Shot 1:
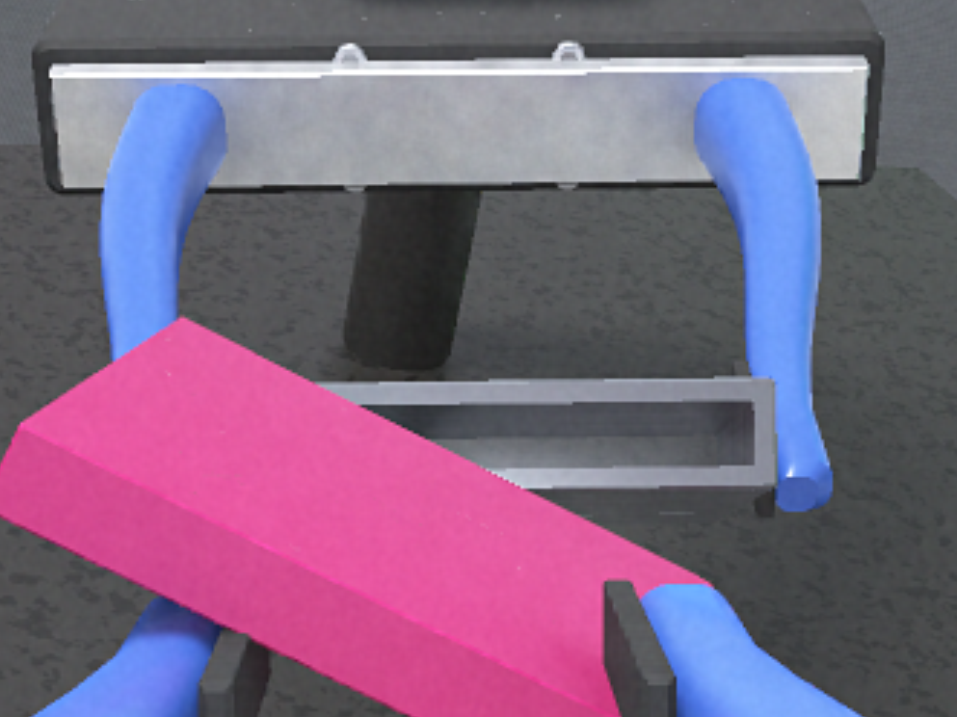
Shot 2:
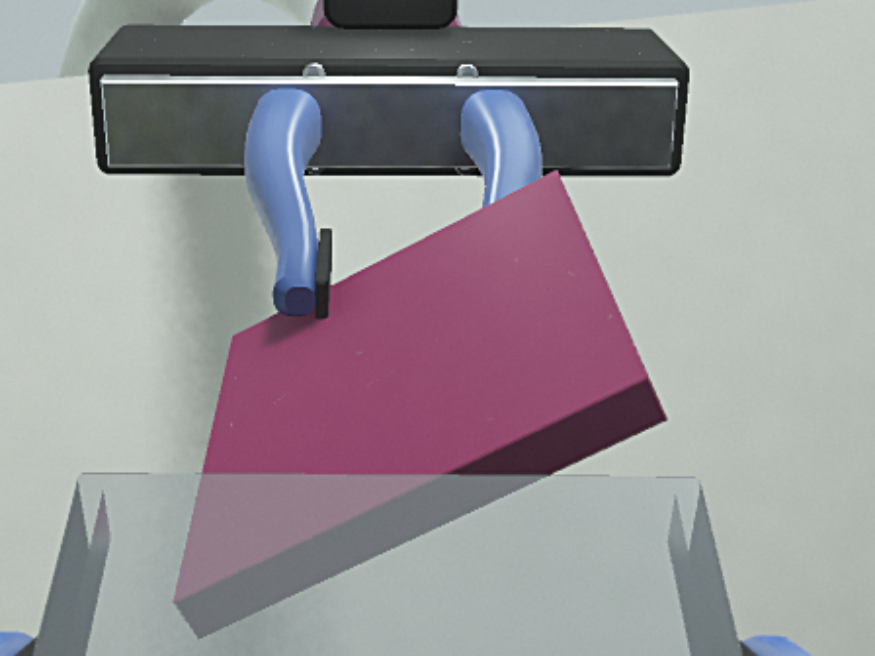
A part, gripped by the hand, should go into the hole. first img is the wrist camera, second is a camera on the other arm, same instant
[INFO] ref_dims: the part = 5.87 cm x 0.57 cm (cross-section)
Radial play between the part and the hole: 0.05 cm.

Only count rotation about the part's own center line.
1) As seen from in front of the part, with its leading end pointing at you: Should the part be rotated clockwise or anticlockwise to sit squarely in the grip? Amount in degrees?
28° clockwise
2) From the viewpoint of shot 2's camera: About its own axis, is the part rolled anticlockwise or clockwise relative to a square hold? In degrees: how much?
28° anticlockwise
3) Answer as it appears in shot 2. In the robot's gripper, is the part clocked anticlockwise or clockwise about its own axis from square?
anticlockwise
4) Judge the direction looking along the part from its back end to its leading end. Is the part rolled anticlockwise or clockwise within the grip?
clockwise
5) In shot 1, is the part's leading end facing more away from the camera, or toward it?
away
